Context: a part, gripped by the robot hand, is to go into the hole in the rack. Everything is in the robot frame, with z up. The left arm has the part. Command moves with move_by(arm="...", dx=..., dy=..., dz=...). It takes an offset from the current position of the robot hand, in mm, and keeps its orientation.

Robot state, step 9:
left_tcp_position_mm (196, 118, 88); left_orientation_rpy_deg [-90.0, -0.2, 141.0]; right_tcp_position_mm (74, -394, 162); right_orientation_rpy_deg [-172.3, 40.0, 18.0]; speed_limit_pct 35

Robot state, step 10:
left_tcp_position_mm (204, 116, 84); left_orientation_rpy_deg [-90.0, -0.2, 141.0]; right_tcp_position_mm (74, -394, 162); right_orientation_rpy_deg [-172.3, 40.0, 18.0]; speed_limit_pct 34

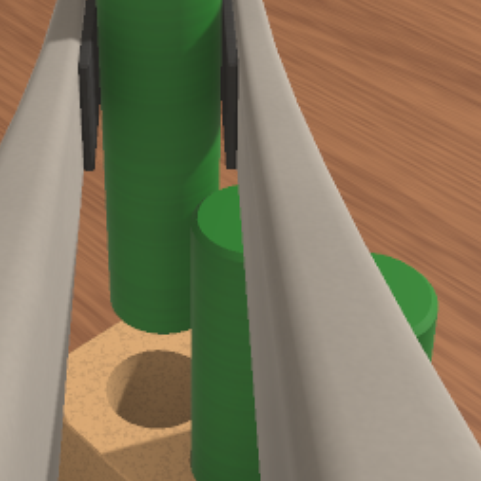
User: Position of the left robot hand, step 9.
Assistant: (196, 118, 88)
